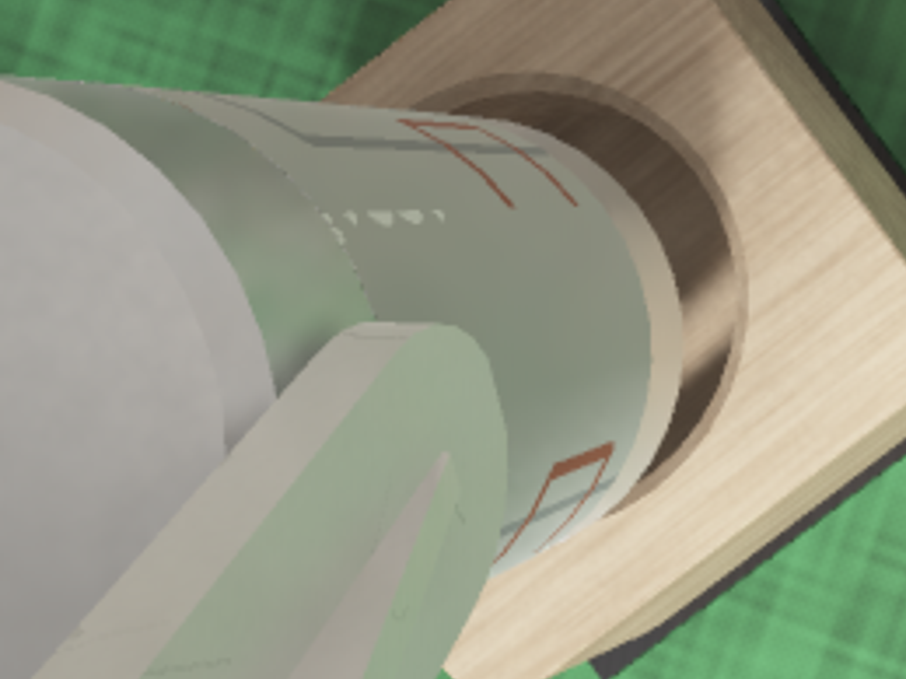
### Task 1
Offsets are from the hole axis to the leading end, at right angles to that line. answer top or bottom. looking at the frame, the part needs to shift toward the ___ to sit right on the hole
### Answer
top
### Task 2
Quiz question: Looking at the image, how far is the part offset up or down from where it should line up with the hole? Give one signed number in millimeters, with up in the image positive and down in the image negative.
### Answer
-4 mm
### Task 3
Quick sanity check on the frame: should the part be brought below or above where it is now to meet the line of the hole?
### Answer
Above
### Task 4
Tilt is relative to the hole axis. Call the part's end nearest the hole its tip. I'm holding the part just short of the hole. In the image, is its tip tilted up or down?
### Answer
Up
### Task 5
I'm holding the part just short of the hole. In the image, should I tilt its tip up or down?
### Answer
Down
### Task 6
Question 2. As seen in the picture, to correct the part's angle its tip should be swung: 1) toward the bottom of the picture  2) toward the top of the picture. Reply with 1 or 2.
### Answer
1
